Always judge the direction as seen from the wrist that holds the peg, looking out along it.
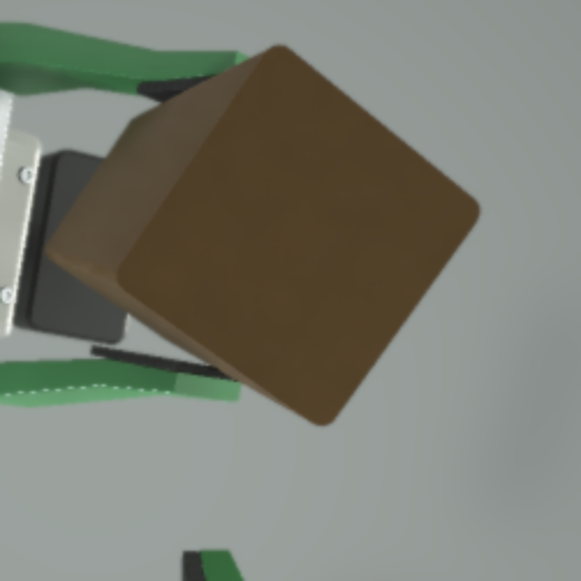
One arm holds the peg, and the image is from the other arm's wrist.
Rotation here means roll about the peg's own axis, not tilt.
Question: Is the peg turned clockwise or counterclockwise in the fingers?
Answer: counterclockwise
